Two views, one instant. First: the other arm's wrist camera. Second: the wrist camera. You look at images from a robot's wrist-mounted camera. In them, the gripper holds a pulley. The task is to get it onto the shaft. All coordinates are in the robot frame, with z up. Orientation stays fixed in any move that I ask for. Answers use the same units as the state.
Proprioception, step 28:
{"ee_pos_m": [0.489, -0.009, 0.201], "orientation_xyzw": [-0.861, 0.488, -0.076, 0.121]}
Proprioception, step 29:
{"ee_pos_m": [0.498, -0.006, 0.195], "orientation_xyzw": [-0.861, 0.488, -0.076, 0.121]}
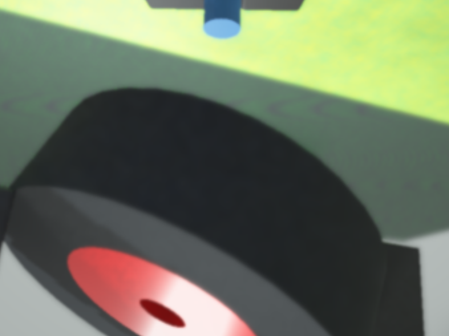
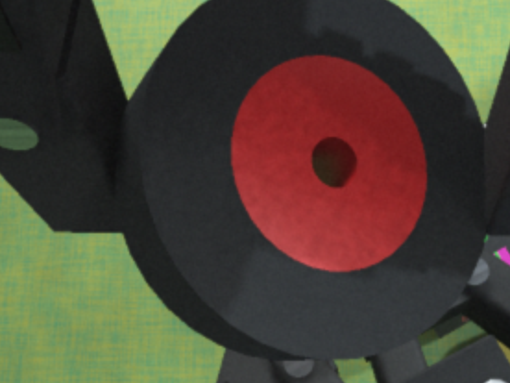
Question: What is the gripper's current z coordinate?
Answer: 0.195 m
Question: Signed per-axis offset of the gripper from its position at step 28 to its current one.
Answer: [0.009, 0.003, -0.006]
